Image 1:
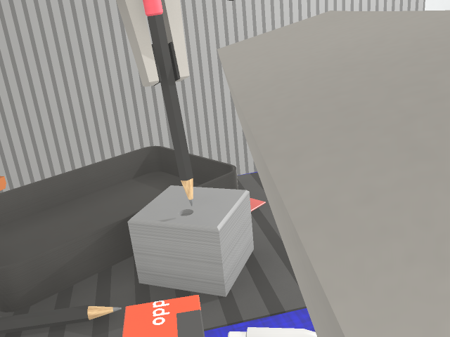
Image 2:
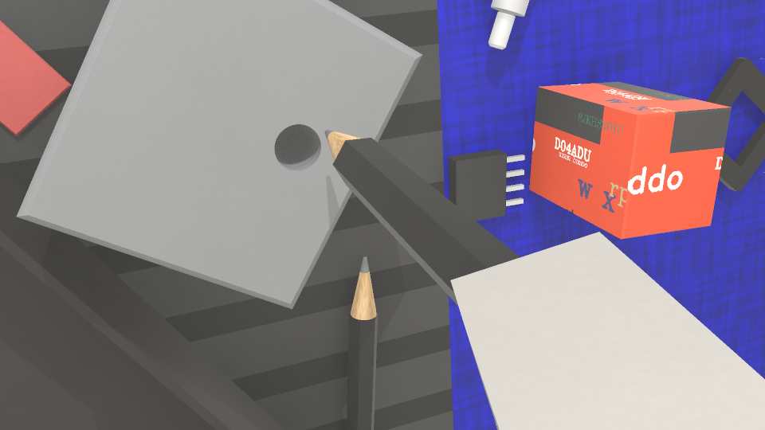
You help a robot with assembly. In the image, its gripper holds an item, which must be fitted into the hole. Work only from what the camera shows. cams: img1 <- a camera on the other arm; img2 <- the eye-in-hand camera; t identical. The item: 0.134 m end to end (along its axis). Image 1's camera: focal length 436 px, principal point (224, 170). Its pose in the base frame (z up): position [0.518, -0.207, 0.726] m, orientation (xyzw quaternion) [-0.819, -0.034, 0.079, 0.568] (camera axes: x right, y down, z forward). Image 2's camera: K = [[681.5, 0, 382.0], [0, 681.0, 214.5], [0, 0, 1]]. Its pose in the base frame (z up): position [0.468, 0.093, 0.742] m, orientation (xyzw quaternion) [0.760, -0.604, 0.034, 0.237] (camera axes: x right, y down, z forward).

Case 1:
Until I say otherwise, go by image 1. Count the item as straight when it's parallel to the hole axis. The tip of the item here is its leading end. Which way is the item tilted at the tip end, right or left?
Right
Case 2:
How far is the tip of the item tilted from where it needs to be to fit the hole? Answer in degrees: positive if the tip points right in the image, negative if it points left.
+3.3°
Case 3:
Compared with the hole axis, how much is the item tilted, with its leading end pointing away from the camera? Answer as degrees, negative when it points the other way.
+1.1
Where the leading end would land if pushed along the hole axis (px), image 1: (193, 214)
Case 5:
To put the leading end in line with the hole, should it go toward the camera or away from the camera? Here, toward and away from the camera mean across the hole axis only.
Away
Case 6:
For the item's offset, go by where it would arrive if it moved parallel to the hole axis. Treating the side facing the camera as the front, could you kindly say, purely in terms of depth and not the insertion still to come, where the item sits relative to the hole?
In front of it
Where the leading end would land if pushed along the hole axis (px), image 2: (318, 125)
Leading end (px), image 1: (192, 205)
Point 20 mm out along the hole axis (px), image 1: (182, 185)
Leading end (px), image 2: (327, 132)
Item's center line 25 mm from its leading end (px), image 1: (185, 171)
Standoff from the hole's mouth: 6.6 mm
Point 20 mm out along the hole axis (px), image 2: (322, 172)
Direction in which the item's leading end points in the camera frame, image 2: [-0.36, -0.37, 0.86]
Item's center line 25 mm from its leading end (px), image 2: (367, 169)
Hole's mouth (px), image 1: (185, 212)
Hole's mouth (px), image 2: (298, 147)
